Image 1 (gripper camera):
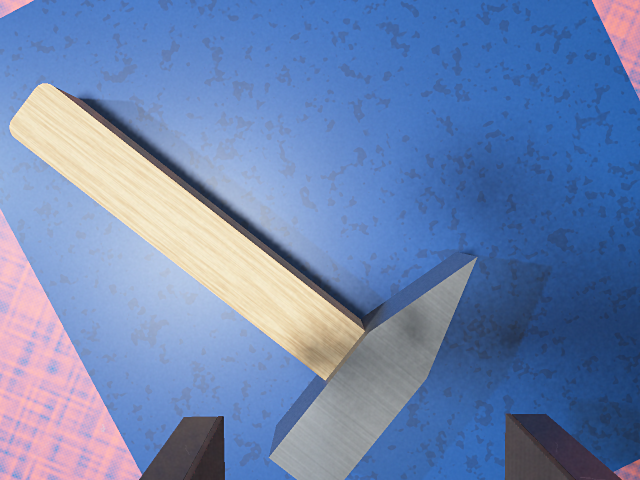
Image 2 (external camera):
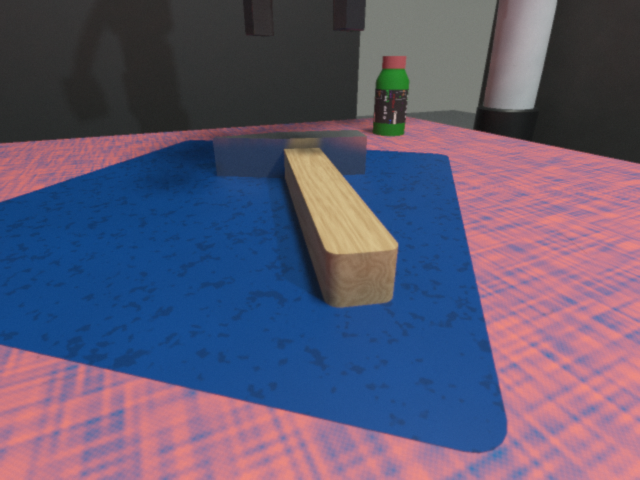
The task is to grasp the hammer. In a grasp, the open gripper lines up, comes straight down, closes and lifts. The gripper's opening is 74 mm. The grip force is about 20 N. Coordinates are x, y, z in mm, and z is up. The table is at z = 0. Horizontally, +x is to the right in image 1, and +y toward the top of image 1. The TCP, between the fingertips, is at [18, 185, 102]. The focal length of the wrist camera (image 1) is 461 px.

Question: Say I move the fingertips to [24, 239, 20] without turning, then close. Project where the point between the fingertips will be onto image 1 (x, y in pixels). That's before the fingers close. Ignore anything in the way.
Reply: [362, 237]

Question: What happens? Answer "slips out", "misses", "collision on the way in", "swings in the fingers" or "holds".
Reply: collision on the way in

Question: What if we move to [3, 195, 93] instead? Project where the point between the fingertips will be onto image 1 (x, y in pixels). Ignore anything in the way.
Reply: [307, 401]

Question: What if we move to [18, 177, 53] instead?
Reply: [352, 407]

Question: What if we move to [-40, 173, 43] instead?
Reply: [203, 406]

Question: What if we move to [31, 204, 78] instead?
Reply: [396, 352]
